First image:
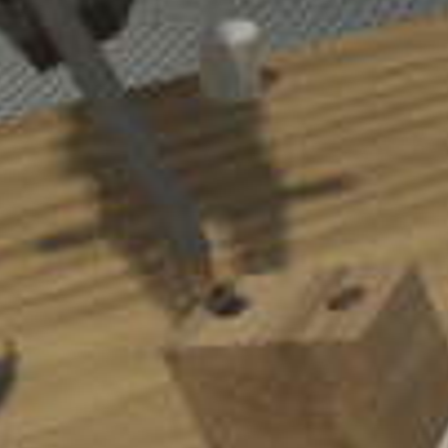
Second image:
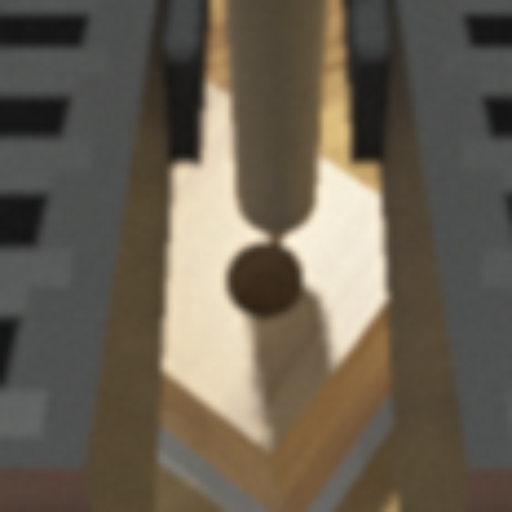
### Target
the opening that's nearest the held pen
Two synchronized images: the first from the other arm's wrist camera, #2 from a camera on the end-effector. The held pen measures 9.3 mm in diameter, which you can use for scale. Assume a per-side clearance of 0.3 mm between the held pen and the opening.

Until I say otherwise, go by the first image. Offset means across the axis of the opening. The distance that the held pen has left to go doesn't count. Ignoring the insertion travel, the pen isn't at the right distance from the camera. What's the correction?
Move it farther from the camera.

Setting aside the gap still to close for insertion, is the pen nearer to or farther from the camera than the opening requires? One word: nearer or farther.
nearer

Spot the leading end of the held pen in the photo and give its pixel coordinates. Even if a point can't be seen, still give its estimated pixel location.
[219, 297]

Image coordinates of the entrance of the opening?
[233, 307]

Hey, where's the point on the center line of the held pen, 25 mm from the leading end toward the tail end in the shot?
[172, 214]

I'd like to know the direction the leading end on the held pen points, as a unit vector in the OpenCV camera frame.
[0.46, 0.84, 0.29]

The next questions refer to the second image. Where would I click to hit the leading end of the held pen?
[276, 242]

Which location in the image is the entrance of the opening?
[264, 279]

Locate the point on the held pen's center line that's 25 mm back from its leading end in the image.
[276, 149]

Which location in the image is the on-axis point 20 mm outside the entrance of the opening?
[250, 213]

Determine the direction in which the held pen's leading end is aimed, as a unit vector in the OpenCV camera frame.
[0.00, 0.58, 0.82]

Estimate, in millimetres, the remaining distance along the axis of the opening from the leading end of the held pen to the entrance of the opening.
5 mm

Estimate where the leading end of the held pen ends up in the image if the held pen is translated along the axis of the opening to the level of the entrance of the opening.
[279, 258]

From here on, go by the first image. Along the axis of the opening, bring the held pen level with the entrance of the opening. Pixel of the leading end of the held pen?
[227, 314]

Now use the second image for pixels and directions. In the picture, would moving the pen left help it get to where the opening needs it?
Yes
